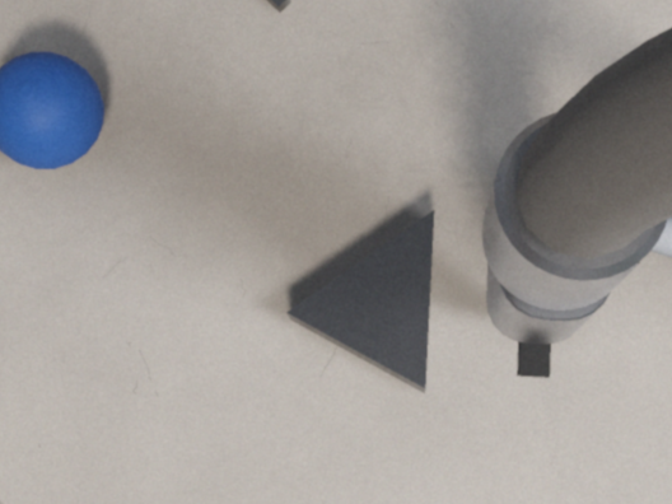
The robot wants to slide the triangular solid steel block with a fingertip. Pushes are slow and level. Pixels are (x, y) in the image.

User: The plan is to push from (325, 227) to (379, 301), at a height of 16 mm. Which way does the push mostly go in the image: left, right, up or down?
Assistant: down

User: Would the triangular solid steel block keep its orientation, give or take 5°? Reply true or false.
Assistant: true
